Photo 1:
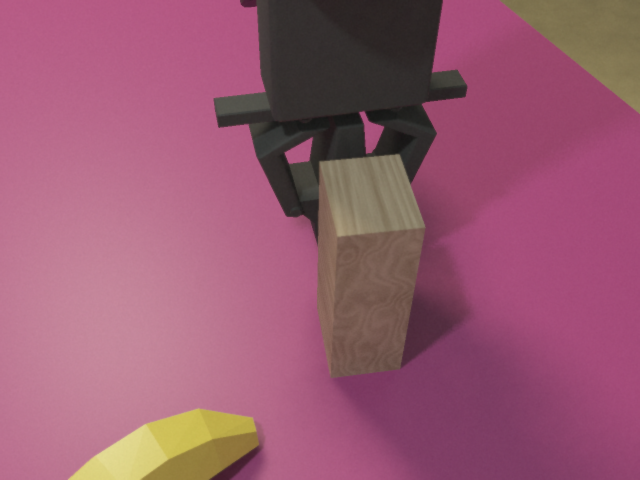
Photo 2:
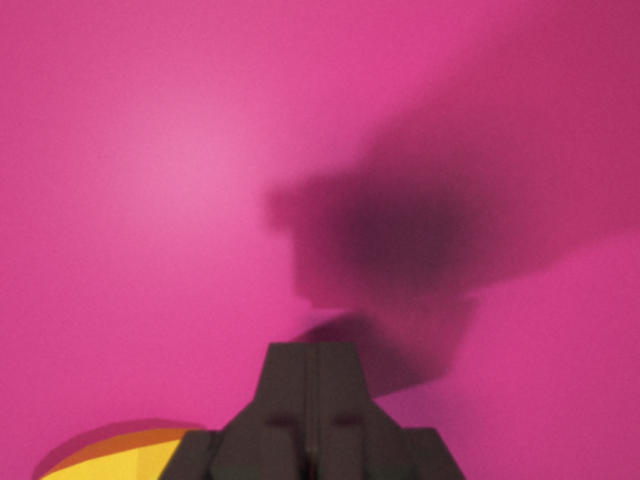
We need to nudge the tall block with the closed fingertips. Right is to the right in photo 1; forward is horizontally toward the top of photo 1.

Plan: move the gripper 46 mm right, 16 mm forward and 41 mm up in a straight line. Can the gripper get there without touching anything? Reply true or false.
true
